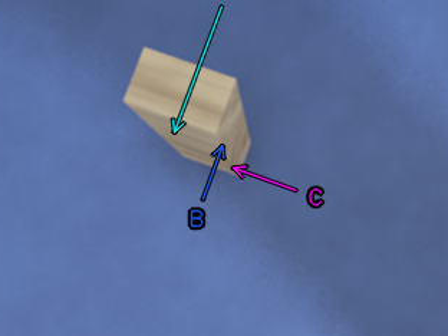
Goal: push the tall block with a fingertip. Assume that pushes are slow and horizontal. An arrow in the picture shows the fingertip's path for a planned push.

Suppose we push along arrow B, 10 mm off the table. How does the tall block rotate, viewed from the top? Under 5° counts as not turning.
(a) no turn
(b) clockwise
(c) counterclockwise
c
